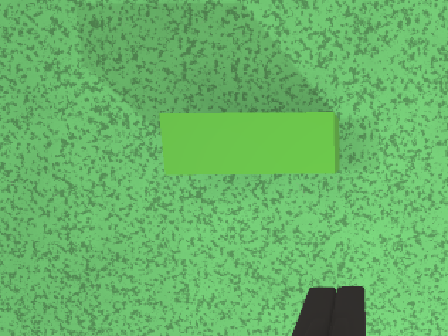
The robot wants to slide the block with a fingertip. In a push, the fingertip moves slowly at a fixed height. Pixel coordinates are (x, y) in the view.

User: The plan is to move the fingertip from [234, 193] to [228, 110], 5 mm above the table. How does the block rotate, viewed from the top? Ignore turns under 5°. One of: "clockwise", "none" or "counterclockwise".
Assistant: clockwise
